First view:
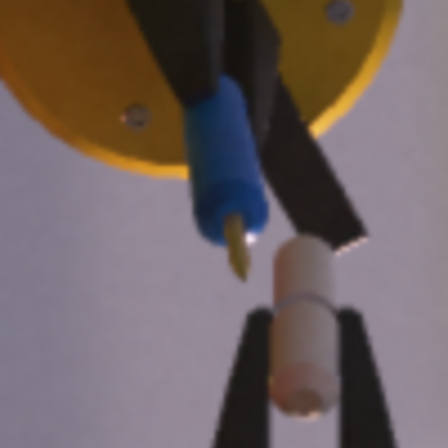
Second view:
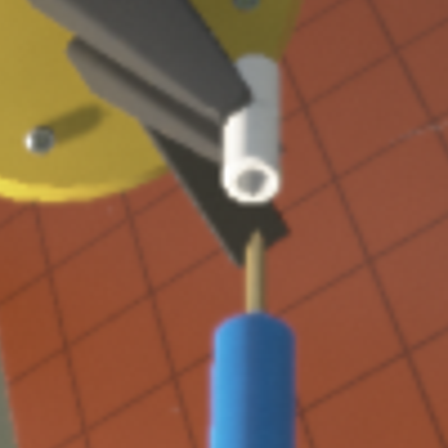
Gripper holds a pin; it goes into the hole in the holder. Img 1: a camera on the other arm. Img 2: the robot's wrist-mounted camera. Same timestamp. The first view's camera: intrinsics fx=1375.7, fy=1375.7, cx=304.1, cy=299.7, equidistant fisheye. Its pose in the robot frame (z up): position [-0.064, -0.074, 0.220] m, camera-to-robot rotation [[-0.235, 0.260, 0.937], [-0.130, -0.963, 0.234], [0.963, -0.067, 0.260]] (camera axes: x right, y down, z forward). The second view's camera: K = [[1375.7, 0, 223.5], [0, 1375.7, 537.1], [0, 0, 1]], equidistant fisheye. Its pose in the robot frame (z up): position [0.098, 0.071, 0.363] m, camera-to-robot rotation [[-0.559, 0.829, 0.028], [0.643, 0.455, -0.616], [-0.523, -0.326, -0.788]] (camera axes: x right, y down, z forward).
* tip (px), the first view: (243, 281)
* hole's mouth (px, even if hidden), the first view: (304, 260)
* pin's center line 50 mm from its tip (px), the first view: (212, 106)
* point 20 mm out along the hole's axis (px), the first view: (304, 169)
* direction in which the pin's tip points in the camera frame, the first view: [0.13, 0.49, -0.86]
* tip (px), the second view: (256, 231)
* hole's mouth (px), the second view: (252, 182)
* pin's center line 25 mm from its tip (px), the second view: (254, 406)
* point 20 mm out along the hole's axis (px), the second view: (250, 299)
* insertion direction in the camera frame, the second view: [0.03, -0.78, 0.63]
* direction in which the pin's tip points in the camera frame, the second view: [0.02, -0.86, 0.51]
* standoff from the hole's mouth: 0.2 mm
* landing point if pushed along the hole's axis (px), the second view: (256, 230)
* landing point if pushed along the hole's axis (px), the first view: (243, 281)
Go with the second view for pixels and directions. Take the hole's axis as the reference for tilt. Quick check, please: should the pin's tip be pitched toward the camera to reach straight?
No
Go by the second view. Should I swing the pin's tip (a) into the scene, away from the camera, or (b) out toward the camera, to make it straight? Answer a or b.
a
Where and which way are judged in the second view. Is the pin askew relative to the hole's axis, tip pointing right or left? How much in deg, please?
0°
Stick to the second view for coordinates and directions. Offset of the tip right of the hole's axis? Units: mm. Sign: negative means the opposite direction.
0.5
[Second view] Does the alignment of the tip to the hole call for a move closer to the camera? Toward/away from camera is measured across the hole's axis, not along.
yes
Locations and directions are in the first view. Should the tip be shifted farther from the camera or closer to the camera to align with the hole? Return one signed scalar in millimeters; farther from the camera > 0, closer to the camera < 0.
-2.9
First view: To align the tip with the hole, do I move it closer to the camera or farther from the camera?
closer
